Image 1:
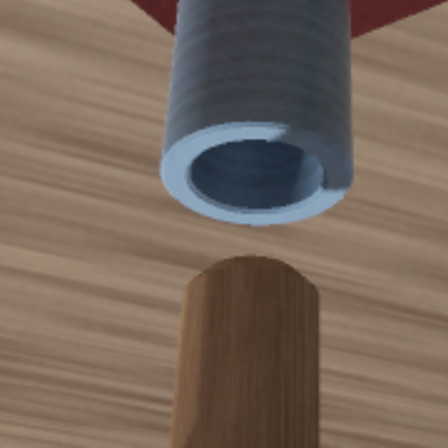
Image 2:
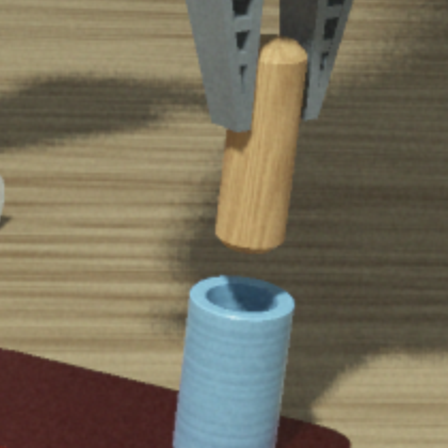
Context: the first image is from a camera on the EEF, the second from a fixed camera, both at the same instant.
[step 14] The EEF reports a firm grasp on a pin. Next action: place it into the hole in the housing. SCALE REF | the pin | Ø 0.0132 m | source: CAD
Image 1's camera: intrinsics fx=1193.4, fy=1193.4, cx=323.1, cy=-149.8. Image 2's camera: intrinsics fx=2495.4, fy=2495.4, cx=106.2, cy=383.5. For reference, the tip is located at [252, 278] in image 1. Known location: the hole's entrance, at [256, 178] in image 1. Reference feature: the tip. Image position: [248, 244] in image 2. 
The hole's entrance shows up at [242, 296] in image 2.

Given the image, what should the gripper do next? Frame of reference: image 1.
It's lined up and straight, so slide it straight in.
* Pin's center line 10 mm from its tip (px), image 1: [247, 382]
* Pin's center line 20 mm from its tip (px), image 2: [260, 145]
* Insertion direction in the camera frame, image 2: [-0.09, 0.90, 0.44]
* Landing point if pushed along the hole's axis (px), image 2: [242, 296]
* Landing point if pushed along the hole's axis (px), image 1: [256, 178]
